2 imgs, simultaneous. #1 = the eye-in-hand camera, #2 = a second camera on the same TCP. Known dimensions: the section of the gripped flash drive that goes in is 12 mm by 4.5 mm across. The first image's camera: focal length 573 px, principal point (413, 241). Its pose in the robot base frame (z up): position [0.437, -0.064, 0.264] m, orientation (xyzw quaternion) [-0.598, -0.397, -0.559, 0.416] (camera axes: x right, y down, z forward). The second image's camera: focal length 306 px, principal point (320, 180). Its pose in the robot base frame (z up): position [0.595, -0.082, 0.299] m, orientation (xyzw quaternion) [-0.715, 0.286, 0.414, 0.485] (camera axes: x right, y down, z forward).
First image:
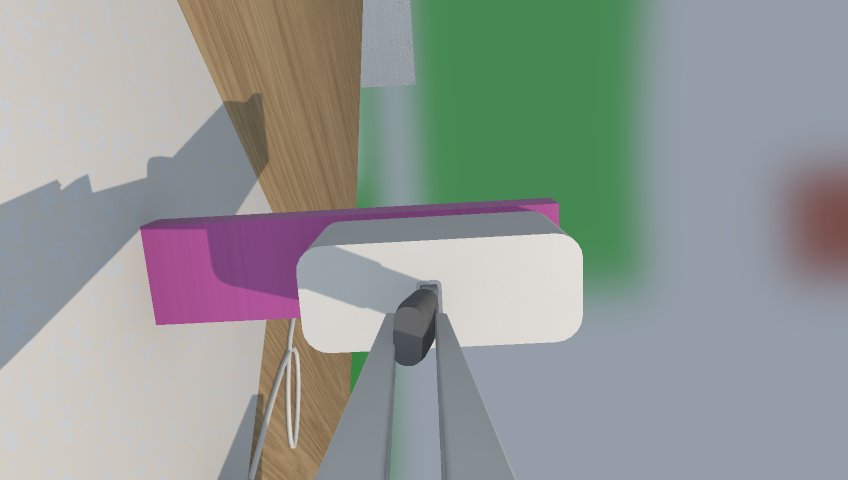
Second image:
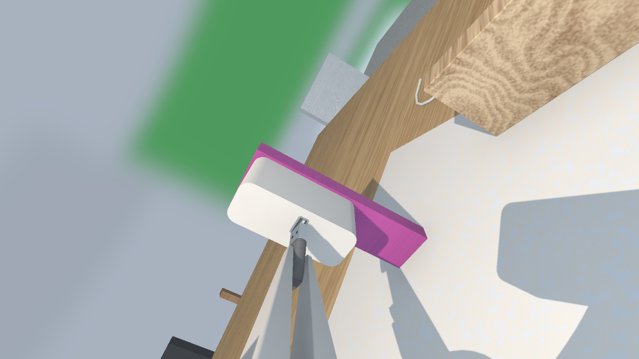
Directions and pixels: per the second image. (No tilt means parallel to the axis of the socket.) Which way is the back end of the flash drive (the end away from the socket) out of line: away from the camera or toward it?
Away from the camera

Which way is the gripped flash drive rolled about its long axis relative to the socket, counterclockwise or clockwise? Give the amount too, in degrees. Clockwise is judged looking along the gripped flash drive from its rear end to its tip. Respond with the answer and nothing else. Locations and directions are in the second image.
clockwise, 4°

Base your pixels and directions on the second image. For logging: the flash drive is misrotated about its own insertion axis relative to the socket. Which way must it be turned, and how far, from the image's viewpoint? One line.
counterclockwise 4 degrees

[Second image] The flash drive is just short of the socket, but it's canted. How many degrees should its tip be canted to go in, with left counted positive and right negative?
-4°

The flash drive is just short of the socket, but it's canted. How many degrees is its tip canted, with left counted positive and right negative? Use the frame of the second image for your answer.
+4°
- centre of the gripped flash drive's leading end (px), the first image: (429, 308)
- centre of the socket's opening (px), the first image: (429, 305)
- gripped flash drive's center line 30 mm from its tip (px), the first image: (412, 330)
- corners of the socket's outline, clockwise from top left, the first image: (419, 284), (437, 283), (439, 325), (422, 326)
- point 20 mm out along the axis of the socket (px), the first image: (430, 332)
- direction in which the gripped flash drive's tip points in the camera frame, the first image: [0.15, -0.04, 0.99]
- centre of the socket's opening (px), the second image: (299, 226)
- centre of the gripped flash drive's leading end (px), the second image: (298, 228)
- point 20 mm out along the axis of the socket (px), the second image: (295, 248)
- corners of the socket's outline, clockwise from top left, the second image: (300, 217), (307, 220), (298, 234), (291, 231)
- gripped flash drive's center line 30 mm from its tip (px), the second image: (294, 272)
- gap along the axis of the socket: 3 mm
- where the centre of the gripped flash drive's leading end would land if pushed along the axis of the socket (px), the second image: (299, 226)
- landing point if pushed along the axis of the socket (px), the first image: (429, 305)
